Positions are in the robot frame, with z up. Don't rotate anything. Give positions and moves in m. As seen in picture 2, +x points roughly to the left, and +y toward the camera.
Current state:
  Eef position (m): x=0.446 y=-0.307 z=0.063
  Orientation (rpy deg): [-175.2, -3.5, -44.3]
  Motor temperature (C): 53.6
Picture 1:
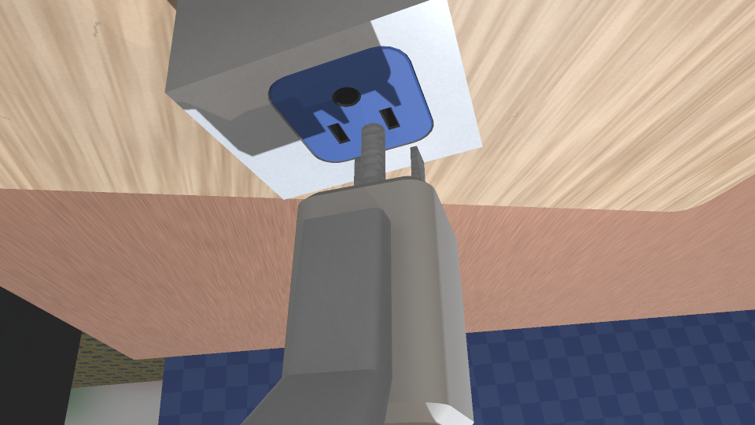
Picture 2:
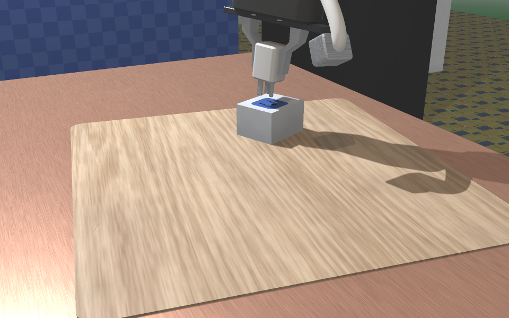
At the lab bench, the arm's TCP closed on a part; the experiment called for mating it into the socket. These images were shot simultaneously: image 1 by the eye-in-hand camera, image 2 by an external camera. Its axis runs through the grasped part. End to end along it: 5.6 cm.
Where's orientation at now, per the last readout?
[-175.2, -3.5, -44.3]

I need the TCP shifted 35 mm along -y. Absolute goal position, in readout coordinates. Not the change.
x=0.446 y=-0.342 z=0.063
